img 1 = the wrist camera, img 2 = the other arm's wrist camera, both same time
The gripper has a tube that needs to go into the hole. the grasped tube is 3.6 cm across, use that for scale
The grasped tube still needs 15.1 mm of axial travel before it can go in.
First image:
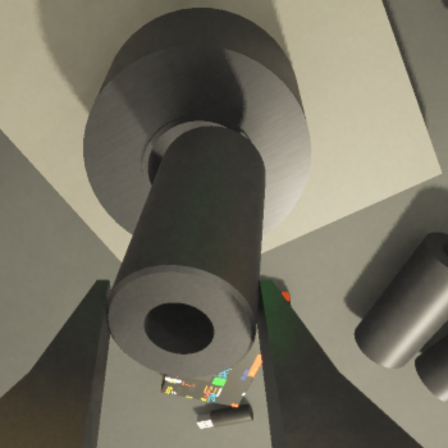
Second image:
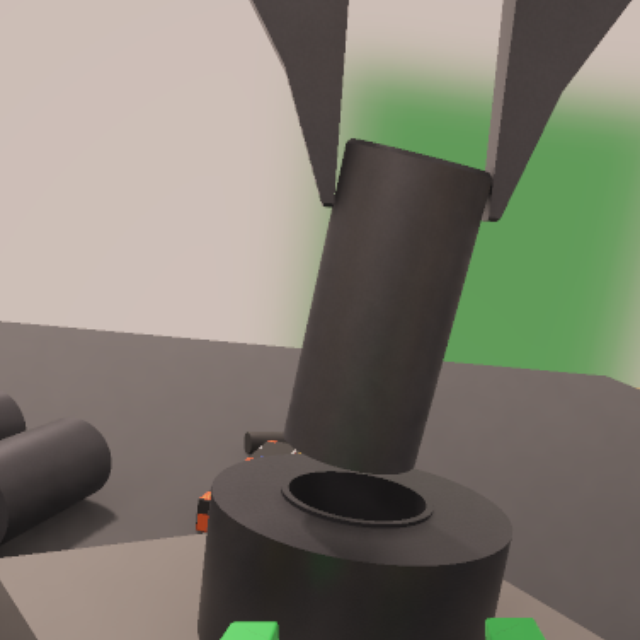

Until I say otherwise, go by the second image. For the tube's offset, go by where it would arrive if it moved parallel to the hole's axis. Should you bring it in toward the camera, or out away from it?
Out away from it

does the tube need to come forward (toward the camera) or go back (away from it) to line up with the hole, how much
back, 7 mm

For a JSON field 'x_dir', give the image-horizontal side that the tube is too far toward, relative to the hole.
left

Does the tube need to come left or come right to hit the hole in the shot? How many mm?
Right, 4 mm

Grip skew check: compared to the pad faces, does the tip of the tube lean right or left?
Left

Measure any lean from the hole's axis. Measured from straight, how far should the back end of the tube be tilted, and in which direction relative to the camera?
2°, away from the camera

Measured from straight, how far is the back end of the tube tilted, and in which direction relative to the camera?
2°, toward the camera

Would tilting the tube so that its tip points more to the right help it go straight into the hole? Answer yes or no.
yes

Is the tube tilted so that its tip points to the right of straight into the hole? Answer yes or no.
no
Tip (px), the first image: (212, 177)
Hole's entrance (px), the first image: (199, 171)
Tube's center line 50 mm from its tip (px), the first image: (192, 265)
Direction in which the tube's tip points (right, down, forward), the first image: [0.14, -0.66, 0.74]
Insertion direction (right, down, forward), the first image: [0.06, -0.69, 0.72]
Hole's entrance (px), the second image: (357, 494)
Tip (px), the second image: (349, 447)
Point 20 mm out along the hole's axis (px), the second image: (368, 425)
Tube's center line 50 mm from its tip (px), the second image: (395, 260)
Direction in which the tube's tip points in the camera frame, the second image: [-0.23, 0.92, 0.32]
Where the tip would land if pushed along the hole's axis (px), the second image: (341, 500)
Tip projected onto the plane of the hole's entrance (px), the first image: (213, 155)

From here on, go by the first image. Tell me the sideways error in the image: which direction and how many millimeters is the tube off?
Right, 5 mm

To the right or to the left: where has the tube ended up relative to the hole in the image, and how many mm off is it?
To the right, 5 mm
